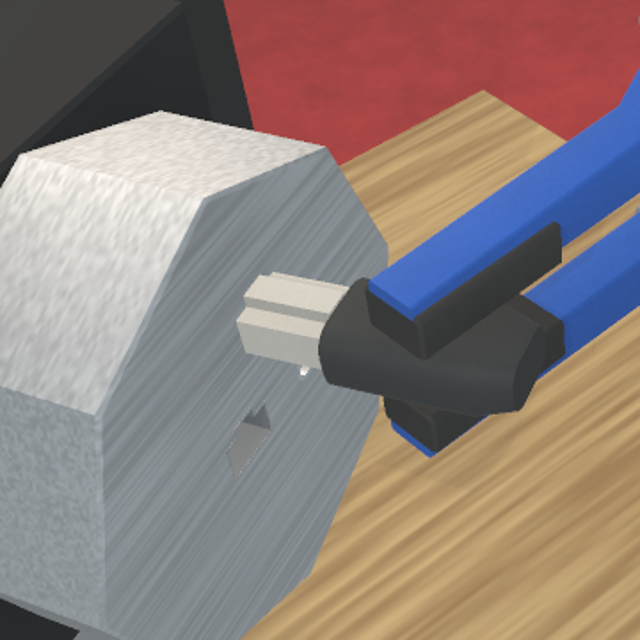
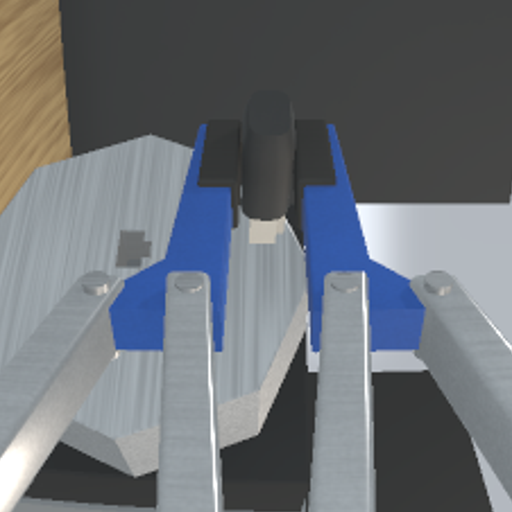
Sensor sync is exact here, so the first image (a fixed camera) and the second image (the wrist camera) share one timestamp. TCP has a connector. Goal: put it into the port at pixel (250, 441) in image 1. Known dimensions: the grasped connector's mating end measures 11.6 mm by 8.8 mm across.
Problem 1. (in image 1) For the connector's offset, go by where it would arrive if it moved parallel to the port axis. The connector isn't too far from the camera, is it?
No, it isn't.
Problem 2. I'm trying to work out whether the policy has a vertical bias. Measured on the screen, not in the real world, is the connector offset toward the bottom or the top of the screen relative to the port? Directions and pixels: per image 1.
Top
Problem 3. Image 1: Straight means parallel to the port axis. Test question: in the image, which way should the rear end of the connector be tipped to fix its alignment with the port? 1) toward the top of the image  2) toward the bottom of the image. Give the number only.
2
